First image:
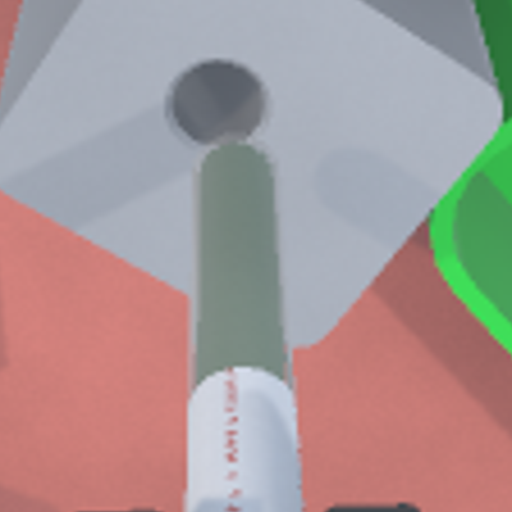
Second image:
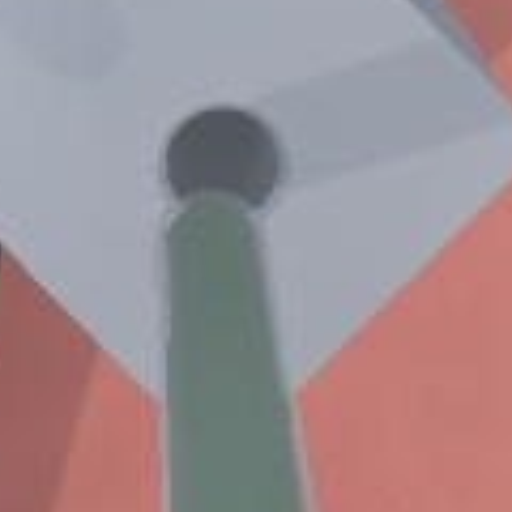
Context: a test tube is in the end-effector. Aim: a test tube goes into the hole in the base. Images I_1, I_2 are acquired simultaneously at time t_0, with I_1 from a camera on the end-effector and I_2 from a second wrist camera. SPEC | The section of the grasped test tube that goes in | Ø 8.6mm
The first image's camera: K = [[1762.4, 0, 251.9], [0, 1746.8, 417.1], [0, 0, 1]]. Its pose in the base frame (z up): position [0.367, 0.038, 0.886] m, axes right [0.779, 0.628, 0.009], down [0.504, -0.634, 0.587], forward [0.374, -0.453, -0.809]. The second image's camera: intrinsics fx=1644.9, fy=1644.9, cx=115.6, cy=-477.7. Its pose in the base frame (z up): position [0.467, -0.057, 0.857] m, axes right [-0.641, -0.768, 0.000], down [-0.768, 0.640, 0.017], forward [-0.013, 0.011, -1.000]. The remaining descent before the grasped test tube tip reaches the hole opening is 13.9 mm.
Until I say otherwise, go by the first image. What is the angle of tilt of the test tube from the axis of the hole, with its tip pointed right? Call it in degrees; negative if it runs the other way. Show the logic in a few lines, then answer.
Tip at (235, 168)
50 mm back along its center line: (243, 470)
If it were straight, that would be at (237, 474)
The difference has a component of 6.5 px right
At about 13.1 px/mm, that's 6.5 / 13.1 = 0.5 mm
Its back end leans asin(0.5 / 50) = 1° that way, so its tip points left
So: -1
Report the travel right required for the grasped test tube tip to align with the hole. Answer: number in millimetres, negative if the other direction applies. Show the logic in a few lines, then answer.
Tip at (235, 168), hole at (218, 108)
Gap along the axis ≈ 13.9 mm
Pushed straight in, it lands at (235, 107)
Its miss has a component of 17.5 px right
Scale that way ≈ 9.46 px/mm
Offset = 17.5 / 9.46 = 1.8 mm
So: -1.8
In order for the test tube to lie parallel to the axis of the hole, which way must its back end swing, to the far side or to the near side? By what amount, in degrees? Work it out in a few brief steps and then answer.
If it were straight, the test tube would be seen about 28° from end-on
It's seen about 27° from end-on
Its back end leans 28 - 27 = 1° to the near side, so its tip points to the far side
So: Far side, 1°
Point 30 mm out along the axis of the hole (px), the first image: (216, 251)
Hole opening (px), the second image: (223, 168)
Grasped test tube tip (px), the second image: (210, 238)
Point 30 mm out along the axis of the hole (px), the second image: (251, 350)
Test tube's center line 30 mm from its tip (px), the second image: (234, 470)
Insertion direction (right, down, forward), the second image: [0.00, -0.02, 1.00]
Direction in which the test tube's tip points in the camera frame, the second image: [0.01, -0.02, 1.00]
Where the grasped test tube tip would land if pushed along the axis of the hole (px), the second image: (201, 165)
